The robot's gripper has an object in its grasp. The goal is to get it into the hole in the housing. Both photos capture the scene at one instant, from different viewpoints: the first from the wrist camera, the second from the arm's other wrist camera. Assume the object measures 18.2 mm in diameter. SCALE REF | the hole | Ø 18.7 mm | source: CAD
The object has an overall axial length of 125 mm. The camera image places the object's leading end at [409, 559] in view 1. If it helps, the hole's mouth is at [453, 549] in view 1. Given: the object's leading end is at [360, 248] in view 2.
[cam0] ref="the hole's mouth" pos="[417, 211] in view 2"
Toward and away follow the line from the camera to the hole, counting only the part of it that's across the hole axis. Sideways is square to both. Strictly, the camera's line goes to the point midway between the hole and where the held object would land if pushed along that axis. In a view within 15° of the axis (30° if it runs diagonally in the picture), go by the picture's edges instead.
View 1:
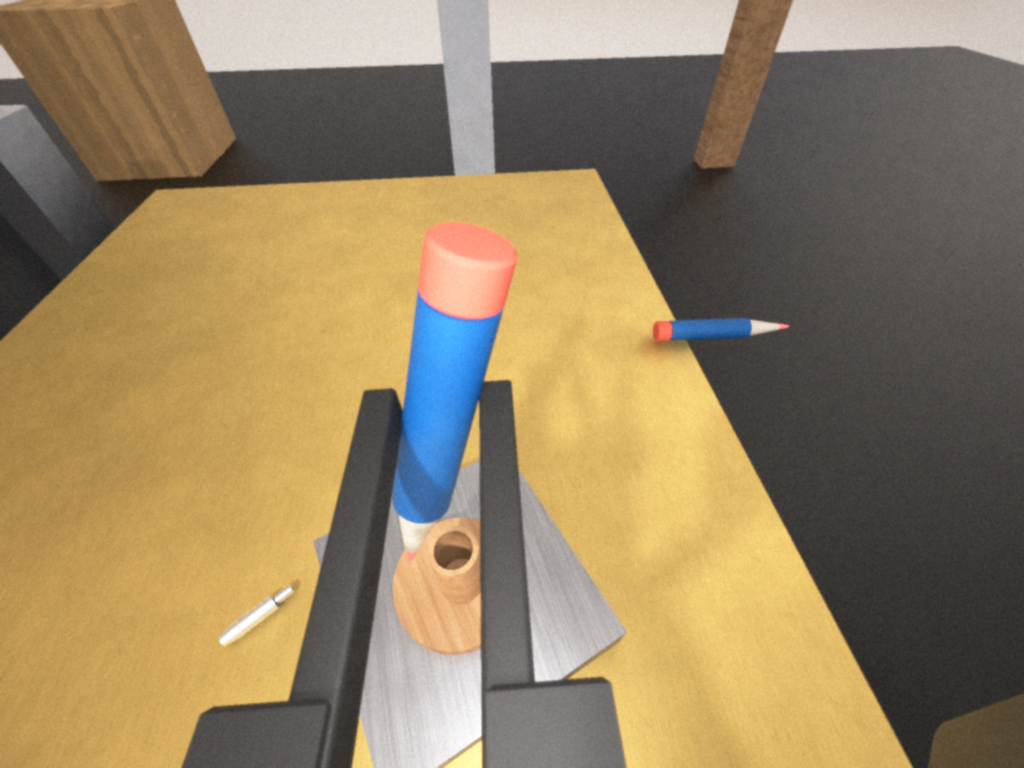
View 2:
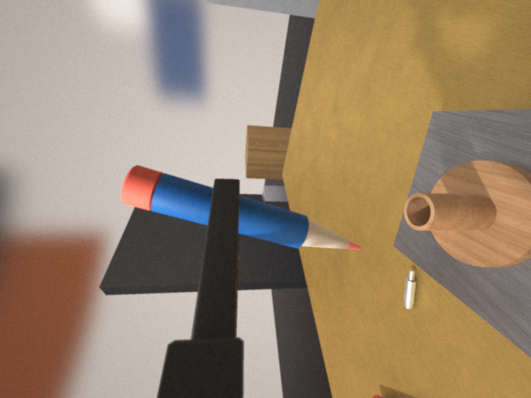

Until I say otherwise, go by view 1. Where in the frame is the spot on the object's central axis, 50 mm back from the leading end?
[426, 477]

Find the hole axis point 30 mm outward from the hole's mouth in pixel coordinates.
[445, 522]

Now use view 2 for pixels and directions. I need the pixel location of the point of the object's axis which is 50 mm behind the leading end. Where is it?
[282, 226]

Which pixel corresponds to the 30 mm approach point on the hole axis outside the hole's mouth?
[374, 210]

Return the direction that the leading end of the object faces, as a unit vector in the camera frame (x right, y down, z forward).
[0.93, 0.28, 0.25]

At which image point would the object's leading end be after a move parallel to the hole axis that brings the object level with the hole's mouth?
[424, 247]

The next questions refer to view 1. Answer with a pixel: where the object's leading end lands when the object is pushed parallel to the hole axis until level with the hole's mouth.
[427, 594]

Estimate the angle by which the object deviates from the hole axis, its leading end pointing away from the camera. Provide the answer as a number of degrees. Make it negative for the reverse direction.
0

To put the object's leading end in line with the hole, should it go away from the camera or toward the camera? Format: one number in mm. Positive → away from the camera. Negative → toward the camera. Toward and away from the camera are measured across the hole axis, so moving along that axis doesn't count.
14

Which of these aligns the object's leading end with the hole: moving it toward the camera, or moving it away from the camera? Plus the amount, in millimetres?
away, 14 mm

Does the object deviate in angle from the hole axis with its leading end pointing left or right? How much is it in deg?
left, 16°
